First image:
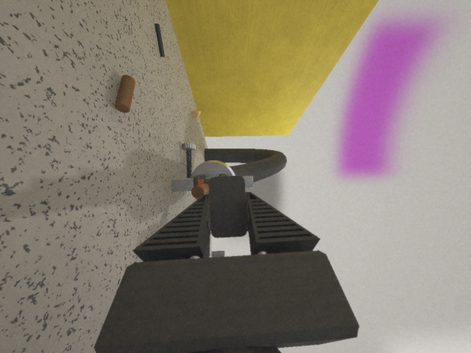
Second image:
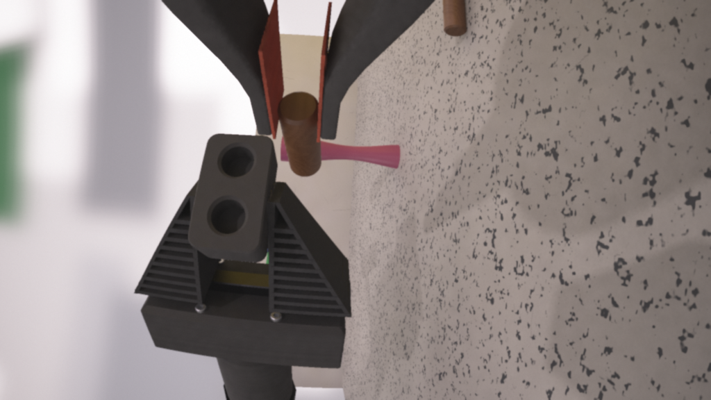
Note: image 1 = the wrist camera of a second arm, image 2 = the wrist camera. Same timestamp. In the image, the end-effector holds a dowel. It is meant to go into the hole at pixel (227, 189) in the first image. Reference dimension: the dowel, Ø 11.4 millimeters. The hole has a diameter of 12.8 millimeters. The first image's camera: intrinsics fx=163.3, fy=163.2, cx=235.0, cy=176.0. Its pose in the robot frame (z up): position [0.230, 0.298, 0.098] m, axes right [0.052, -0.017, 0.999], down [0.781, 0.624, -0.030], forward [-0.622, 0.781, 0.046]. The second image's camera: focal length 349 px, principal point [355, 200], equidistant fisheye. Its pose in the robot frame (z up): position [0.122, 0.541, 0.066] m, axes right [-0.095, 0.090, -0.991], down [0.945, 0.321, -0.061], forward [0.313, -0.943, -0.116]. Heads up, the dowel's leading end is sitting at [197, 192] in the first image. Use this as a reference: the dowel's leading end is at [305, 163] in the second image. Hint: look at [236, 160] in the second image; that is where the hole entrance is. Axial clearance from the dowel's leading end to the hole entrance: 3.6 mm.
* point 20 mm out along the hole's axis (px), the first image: [227, 187]
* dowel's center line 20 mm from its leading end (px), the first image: [202, 189]
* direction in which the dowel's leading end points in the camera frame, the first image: [-0.02, 0.01, -1.00]
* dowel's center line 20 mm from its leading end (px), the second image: [301, 134]
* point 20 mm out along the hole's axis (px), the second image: [225, 132]
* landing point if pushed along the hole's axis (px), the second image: [305, 167]
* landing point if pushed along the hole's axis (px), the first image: [196, 192]
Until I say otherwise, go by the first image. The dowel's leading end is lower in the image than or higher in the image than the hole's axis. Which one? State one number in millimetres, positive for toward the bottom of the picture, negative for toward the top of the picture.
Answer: 2
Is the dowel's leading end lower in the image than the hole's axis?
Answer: yes
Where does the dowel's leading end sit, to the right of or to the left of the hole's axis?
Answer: left
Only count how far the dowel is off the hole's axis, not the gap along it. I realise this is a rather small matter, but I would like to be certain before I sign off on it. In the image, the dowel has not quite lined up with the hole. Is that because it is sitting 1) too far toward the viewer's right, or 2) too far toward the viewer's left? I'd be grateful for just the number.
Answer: 2
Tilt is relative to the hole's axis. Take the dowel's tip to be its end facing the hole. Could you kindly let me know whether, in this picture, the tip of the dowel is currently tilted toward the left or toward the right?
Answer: The tip is tilted toward the left.
